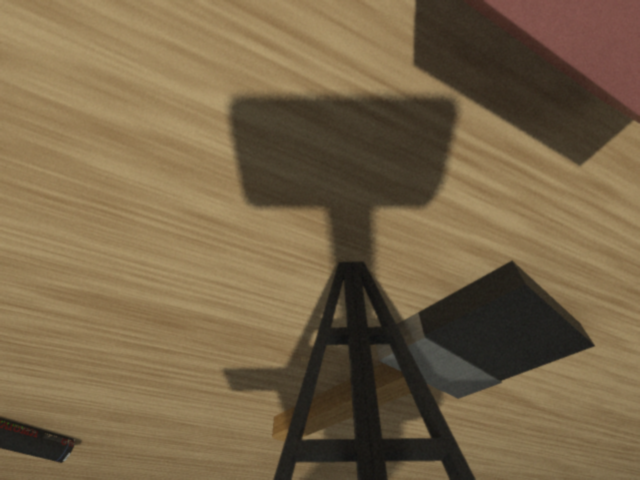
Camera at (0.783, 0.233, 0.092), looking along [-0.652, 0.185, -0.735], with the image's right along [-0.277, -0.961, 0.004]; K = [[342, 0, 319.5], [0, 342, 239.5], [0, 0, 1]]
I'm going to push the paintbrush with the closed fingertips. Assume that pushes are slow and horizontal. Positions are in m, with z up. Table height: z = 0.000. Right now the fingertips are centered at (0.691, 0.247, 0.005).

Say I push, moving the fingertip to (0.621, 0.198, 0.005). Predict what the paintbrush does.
It slides, and turns clockwise by about 20° (seen from above).
